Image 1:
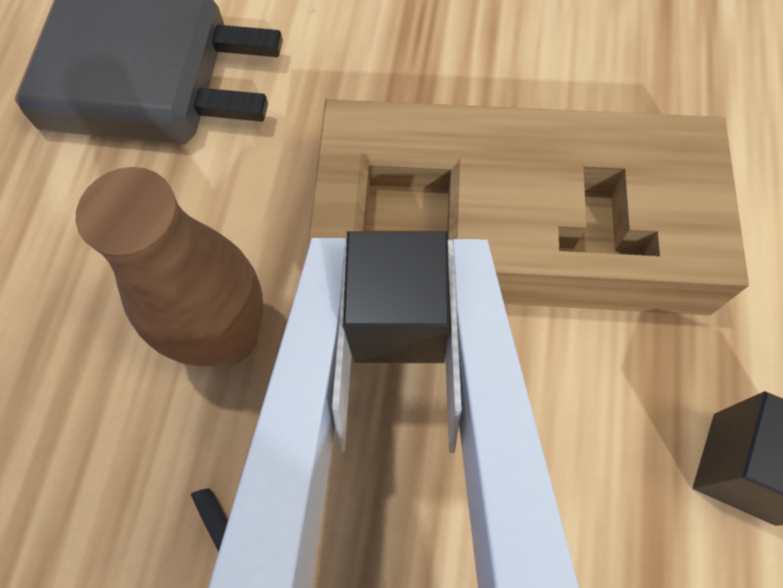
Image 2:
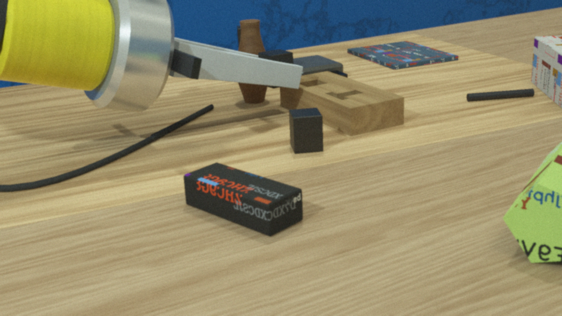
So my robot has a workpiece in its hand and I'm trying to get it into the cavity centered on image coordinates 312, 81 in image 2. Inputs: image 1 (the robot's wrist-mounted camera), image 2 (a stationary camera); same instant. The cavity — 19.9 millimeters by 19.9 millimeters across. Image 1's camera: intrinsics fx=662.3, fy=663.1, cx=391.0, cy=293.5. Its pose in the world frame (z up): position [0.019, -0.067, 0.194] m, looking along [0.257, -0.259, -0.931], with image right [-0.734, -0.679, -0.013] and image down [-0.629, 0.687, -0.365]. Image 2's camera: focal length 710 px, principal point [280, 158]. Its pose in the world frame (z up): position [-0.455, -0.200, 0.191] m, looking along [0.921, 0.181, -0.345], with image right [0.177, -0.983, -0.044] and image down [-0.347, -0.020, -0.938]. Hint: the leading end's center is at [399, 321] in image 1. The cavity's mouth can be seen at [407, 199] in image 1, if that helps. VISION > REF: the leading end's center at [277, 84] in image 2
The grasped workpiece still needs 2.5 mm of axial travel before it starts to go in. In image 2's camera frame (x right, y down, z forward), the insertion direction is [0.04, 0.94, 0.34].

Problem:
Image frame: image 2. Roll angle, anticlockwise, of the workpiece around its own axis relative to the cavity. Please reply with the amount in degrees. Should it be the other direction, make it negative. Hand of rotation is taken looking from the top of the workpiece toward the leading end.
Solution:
3
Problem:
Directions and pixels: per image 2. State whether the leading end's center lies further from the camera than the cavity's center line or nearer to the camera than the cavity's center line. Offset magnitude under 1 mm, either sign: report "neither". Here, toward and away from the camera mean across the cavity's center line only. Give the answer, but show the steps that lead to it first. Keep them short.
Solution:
Image 2: leading end at [277, 84], cavity at [312, 81]
Image 1: leading end at [399, 321], cavity at [407, 199]
Let g be the gap along the axis, d the offset away from image 2's camera, and s the offset to the right in image 2
s ≈ -26.9 mm
In image 2 it looks -1.4 mm out along the axis: 0.97 g + 0.24 d + 0.01 s = -1.4
In image 1 it looks -1.1 mm across the axis (right is positive): -0.85 d + 0.52 s = -1.1
Solving: g = 2.6 mm, d = -15.2 mm
Answer: nearer
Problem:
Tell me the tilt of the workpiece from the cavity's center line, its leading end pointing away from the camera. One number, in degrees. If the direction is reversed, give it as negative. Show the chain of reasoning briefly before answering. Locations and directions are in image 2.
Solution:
If it were straight, the workpiece would be seen about 76° from end-on
It's seen about 77° from end-on
Its top leans 77 - 76 = 1° further from the camera, so its leading end points nearer to the camera
Answer: -1
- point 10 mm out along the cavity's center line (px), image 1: [408, 176]
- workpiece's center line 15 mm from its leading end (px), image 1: [398, 295]
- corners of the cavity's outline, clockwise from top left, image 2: [295, 81], [317, 77], [330, 82], [308, 86]
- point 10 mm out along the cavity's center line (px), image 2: [312, 68]
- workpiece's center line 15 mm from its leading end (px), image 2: [276, 64]
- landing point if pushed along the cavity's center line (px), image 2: [277, 88]
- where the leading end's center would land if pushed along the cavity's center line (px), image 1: [399, 325]
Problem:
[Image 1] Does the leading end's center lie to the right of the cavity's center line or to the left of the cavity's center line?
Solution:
left
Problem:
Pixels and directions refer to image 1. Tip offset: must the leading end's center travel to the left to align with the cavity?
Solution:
no
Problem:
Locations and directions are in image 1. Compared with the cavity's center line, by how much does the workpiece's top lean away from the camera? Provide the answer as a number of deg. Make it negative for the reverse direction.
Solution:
0
